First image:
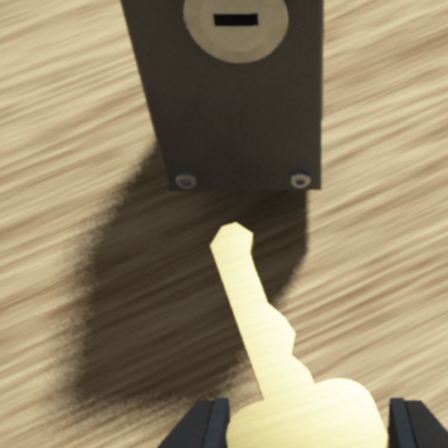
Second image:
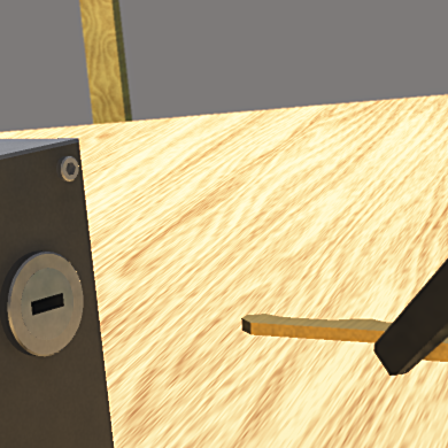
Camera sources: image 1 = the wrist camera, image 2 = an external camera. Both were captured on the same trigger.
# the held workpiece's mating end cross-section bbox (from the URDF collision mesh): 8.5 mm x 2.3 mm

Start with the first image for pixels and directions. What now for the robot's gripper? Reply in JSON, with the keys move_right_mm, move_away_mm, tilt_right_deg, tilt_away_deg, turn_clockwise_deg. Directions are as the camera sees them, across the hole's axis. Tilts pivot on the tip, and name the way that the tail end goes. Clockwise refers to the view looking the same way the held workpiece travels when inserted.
{"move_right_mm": -1.0, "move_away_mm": -1.1, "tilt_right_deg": -19, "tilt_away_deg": -2, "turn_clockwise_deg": -1}
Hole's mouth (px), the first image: (235, 19)
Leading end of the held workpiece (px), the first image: (229, 228)
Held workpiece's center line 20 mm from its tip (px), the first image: (264, 325)
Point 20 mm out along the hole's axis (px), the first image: (231, 92)
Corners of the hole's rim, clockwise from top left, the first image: (212, 13), (257, 13), (258, 25), (214, 26)
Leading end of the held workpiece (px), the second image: (244, 322)
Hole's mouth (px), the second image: (47, 304)
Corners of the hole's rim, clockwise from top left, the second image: (30, 301), (62, 292), (64, 306), (32, 315)
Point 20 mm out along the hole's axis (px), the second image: (118, 308)
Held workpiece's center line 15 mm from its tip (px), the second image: (320, 327)
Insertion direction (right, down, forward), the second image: [-0.74, 0.02, 0.67]
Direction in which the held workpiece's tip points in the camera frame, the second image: [-0.92, -0.02, 0.39]
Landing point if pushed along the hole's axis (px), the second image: (51, 309)
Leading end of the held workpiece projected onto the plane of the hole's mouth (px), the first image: (240, 25)
